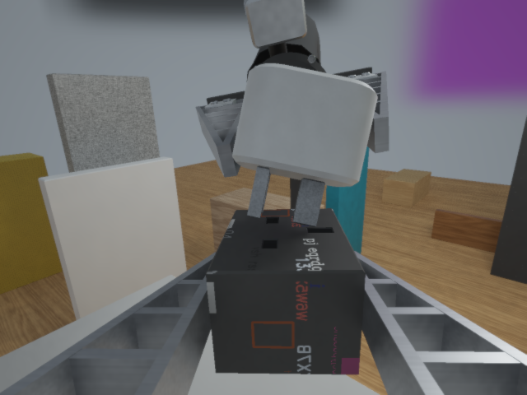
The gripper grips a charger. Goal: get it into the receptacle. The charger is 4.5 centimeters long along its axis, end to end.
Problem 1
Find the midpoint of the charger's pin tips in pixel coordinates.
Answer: [282, 220]
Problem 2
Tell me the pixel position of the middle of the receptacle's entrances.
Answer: [298, 230]
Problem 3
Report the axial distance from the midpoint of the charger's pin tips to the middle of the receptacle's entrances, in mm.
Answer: 3.8 mm
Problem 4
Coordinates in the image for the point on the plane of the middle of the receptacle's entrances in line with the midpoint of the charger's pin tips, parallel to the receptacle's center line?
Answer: [282, 230]
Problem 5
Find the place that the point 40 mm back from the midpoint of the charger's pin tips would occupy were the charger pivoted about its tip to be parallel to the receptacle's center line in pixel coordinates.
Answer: [280, 98]
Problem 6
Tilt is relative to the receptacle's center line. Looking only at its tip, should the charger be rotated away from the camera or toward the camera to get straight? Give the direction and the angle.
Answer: Away from the camera, 15°
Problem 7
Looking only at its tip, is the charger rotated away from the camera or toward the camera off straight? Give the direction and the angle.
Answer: Toward the camera, 15°
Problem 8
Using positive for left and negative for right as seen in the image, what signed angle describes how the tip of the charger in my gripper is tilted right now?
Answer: 13°
